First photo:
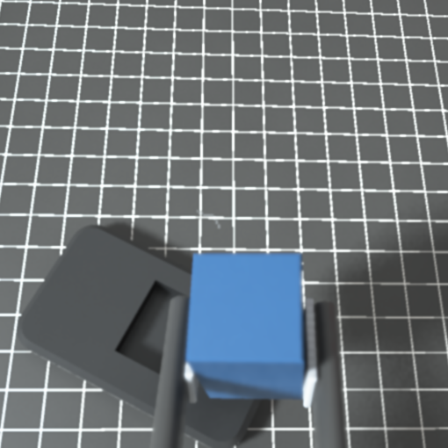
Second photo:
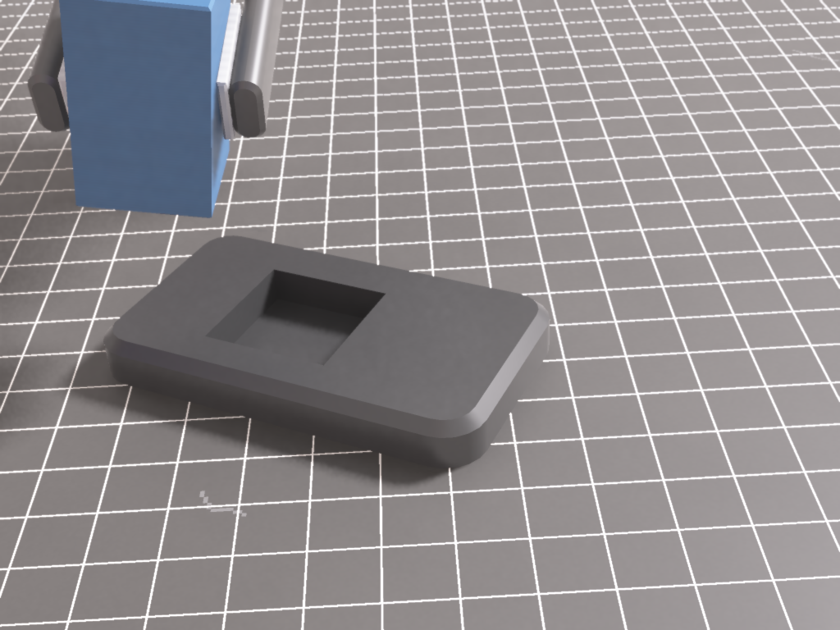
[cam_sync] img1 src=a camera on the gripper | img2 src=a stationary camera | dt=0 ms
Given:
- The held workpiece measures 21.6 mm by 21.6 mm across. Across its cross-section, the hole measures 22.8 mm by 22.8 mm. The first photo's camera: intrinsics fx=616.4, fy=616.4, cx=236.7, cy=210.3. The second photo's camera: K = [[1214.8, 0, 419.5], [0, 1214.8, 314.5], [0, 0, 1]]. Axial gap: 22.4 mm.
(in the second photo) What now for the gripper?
Tilt the held workpiece's top 7° to the left and 5° further from the camera, pivoting on its bottom. Twist it 25° clockwise, as seen from its top. Shift the held workpiece 19.9 mm to the right and 13.3 mm nearer to the camera. Then guide it straight in.
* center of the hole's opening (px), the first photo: (171, 332)
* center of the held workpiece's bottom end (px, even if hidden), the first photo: (257, 353)
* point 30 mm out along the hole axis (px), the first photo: (166, 305)
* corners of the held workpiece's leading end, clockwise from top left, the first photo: (216, 311), (299, 312), (300, 397), (212, 396)
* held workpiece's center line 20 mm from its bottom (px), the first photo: (251, 329)
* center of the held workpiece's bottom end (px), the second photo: (156, 179)
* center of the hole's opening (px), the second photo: (297, 314)
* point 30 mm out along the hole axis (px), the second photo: (277, 156)
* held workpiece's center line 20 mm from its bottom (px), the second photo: (152, 70)
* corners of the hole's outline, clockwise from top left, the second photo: (204, 336), (273, 269), (386, 293), (323, 365)
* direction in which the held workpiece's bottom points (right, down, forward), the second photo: [-0.10, 0.79, 0.61]
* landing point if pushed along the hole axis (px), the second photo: (177, 291)
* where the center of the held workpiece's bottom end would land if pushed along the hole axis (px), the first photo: (249, 368)
